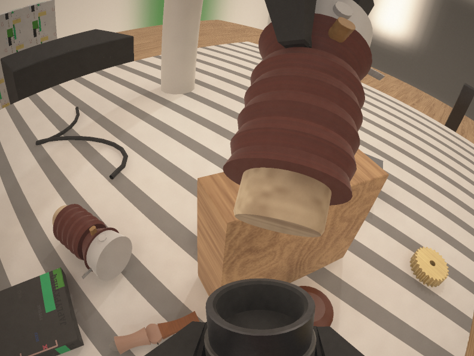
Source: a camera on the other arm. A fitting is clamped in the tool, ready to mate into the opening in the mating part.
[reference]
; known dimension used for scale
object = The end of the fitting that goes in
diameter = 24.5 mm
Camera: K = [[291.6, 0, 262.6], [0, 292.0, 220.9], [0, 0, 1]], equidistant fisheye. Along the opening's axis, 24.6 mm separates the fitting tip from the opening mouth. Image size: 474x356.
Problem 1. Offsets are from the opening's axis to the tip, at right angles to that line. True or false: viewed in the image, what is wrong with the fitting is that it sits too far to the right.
True

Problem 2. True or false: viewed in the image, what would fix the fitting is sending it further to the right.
False

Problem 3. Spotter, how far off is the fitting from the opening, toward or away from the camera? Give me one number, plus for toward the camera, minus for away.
+3 mm

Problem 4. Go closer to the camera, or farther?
Farther.

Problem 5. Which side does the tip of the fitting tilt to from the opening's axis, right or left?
Left

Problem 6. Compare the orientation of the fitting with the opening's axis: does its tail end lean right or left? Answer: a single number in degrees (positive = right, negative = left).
12

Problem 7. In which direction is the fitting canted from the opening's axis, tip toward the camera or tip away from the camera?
Toward

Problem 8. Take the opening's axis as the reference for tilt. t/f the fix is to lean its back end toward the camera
true
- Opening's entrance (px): (260, 301)
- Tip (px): (277, 226)
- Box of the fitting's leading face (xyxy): [234, 213, 320, 237]
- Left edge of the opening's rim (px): (216, 300)
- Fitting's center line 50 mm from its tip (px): (310, 73)
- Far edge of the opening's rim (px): (261, 281)
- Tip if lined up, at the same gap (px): (261, 223)
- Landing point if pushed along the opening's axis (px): (275, 307)
